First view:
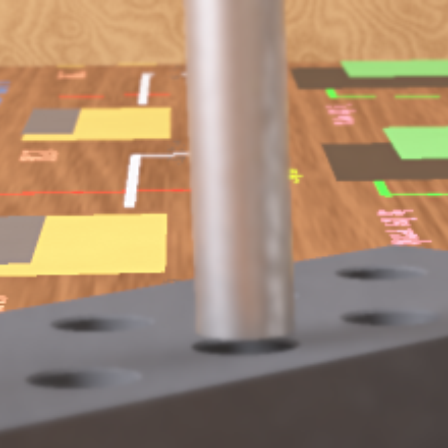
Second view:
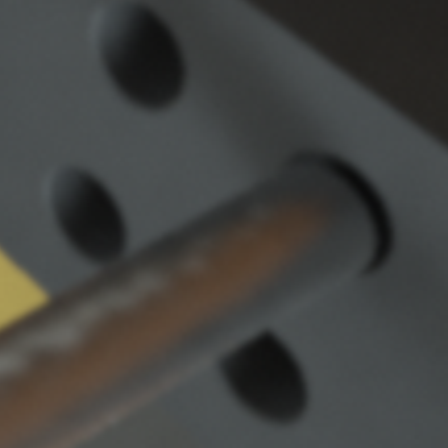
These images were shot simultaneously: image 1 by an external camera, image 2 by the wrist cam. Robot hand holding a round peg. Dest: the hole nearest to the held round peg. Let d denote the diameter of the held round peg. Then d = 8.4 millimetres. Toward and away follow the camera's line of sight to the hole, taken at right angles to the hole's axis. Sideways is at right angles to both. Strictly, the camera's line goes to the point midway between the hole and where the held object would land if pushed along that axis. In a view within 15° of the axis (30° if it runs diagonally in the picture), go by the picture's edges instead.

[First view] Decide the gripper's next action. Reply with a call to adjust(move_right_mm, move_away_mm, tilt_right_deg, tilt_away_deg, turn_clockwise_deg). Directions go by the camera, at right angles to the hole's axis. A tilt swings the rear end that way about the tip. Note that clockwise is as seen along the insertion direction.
adjust(0.0, 0.1, 0, 0, 0)
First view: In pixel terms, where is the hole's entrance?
(245, 345)
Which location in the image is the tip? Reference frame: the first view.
(245, 330)
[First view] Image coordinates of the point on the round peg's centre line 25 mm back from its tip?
(235, 36)
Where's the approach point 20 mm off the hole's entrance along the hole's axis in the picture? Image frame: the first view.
(237, 112)
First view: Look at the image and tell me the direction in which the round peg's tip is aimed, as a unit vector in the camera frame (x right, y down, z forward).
[0.00, 0.97, 0.24]
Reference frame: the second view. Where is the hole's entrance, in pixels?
(332, 212)
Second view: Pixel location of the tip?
(320, 219)
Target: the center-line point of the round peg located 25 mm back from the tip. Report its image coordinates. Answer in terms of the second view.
(45, 380)
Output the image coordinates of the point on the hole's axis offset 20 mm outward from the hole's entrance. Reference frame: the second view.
(118, 337)
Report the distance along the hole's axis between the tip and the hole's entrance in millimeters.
1 mm
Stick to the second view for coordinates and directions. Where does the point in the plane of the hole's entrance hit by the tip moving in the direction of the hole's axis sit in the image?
(333, 211)
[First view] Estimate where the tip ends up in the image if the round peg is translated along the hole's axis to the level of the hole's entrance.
(246, 345)
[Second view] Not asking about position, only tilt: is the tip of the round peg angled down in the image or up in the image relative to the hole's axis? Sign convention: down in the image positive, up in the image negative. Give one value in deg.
0
